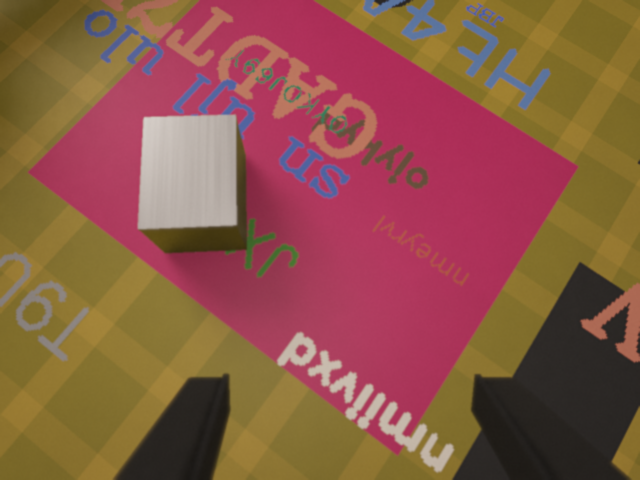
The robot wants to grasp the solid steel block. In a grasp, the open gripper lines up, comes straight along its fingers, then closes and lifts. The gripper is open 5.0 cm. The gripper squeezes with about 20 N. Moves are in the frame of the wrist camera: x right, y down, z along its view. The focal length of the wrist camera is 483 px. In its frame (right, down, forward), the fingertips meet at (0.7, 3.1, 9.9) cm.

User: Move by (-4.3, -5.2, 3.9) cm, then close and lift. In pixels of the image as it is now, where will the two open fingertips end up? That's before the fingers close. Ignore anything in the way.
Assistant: (106, 167) and (282, 169)

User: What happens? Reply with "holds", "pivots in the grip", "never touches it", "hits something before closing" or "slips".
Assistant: holds
